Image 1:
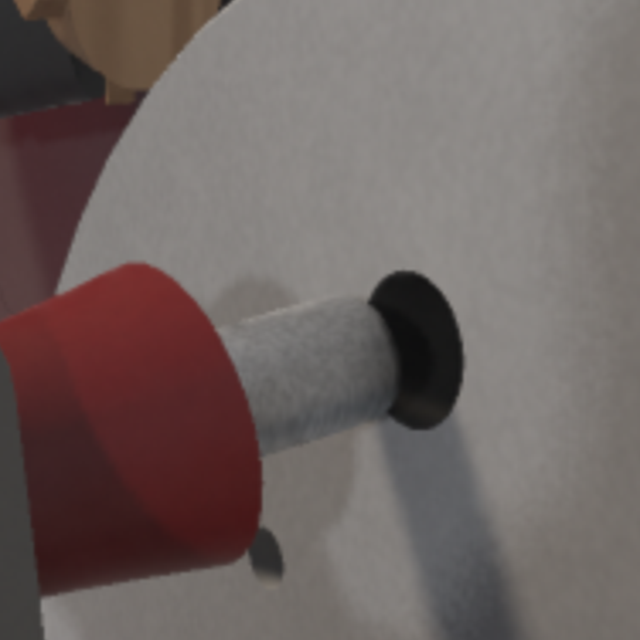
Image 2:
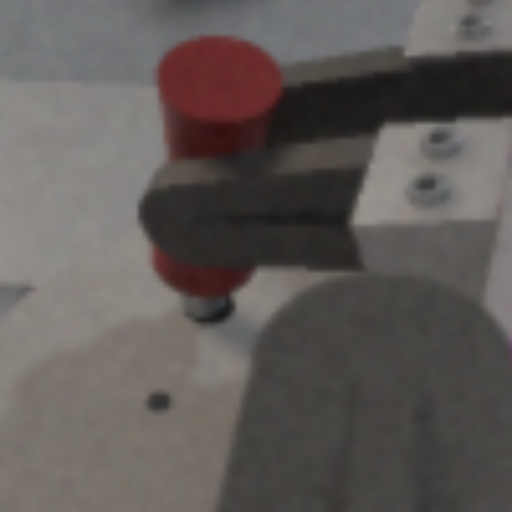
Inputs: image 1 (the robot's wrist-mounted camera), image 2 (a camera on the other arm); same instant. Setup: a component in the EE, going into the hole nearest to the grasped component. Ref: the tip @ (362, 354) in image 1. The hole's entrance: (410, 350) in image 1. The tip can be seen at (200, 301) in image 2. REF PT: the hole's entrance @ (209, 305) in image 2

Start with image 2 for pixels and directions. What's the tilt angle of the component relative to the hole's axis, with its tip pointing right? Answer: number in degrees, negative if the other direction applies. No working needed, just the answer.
-4
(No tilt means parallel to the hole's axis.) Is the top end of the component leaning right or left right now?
Right
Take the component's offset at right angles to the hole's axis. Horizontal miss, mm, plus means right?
-1 mm
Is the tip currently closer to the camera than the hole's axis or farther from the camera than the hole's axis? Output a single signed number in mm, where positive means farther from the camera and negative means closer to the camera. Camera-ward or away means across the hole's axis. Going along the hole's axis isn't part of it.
-1
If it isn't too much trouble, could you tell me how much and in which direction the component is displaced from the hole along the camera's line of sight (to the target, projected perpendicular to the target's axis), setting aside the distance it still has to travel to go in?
1 mm toward the camera
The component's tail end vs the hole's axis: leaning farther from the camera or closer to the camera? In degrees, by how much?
Closer, 8°
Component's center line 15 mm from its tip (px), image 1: (106, 434)
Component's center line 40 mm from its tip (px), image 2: (215, 118)
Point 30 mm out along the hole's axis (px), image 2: (203, 157)
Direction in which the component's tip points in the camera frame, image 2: [-0.12, 0.54, 0.83]
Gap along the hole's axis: 2 mm
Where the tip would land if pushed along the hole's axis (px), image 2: (201, 309)
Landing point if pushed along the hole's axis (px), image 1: (392, 350)
